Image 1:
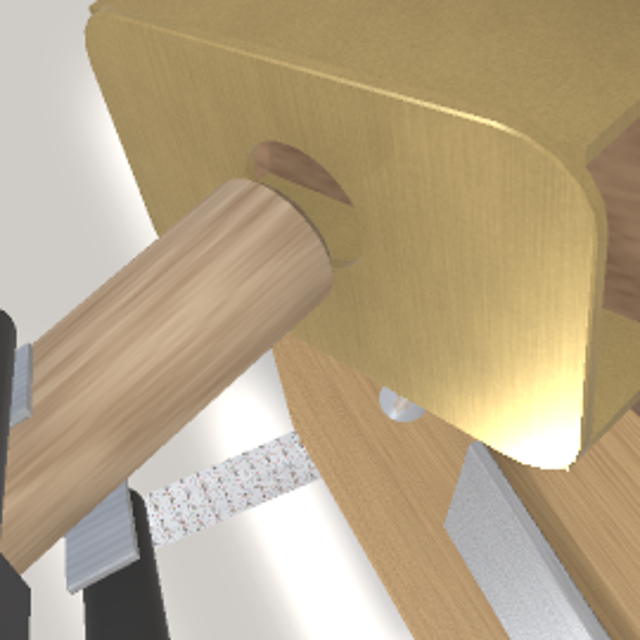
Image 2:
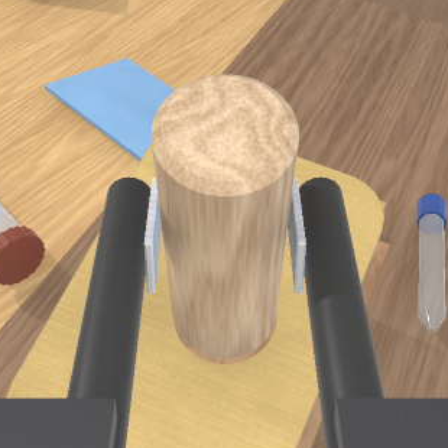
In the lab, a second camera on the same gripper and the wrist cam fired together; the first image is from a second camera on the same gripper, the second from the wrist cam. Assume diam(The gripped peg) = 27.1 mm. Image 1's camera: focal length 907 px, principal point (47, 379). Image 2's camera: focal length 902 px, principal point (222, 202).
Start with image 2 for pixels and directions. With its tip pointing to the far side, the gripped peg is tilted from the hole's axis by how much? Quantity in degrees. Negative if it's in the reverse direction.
1

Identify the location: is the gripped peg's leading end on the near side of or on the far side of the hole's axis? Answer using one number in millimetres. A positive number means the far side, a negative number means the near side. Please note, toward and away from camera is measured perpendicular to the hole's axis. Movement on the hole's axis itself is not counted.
-2.9

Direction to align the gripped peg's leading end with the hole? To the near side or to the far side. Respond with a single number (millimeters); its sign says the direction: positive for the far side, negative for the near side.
2.9
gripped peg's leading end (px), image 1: (279, 235)
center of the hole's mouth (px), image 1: (301, 206)
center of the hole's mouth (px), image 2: (225, 315)
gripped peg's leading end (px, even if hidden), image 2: (224, 312)
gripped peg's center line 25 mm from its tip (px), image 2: (224, 270)
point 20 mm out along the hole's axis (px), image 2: (225, 282)
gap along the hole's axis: 8.2 mm
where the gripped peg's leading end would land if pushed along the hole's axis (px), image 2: (224, 324)
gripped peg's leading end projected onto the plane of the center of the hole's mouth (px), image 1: (312, 207)
